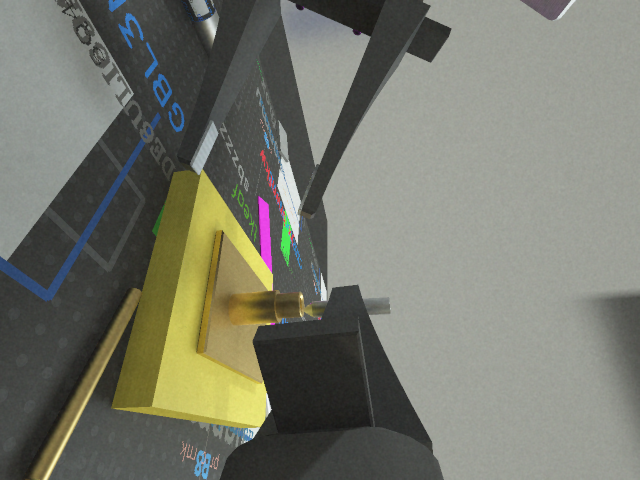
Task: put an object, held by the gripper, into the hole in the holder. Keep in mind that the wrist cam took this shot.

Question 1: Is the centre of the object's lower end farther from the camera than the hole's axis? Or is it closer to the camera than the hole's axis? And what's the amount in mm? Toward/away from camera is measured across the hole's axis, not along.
Can't tell exactly from this view: probably between 12.0 mm closer and 0.0 mm. A closer look or another angle would help.

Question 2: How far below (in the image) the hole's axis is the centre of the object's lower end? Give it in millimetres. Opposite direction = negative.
3.2

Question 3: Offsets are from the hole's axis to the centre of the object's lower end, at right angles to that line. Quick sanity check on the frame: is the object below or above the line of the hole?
Below

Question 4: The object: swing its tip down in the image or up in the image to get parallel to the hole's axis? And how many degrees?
down, 1 deg

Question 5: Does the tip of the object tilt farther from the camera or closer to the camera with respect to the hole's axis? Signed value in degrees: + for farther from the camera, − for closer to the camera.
3

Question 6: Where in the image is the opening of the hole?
(301, 304)

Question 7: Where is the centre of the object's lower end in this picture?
(304, 309)

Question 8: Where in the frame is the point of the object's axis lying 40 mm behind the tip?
(378, 306)

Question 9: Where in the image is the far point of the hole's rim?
(303, 304)

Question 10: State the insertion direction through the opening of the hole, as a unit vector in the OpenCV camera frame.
[-0.99, 0.10, 0.13]

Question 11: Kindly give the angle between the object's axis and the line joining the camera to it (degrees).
76 deg

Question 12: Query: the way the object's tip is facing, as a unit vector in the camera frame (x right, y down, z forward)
[-0.98, 0.09, 0.19]

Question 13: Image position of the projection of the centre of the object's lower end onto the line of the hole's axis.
(305, 303)

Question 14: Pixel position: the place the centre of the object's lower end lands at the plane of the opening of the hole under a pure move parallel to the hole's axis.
(300, 310)
